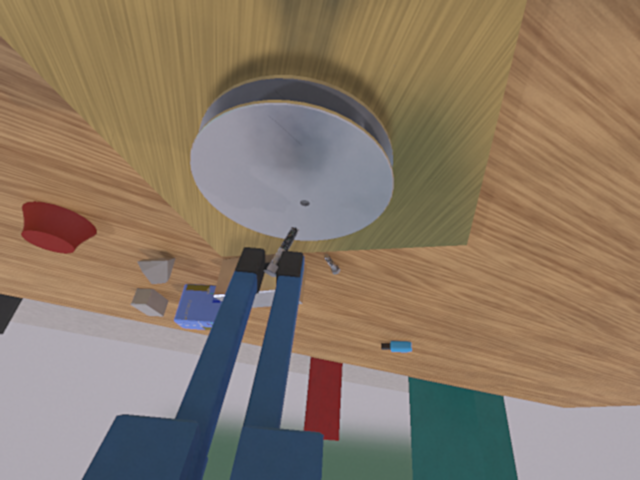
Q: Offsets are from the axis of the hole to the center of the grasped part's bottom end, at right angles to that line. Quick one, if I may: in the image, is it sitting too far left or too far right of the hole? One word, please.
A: left

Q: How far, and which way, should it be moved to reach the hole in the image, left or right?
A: 2.5 mm right

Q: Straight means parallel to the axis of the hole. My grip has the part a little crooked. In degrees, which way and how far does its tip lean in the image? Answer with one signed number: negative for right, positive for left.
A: -20°

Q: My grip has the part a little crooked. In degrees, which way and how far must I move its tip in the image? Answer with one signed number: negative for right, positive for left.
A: 20°

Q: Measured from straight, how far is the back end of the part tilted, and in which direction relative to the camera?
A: 8°, away from the camera

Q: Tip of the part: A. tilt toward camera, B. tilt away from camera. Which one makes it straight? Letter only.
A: B

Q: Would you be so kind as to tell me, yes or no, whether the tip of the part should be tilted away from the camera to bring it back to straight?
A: Yes
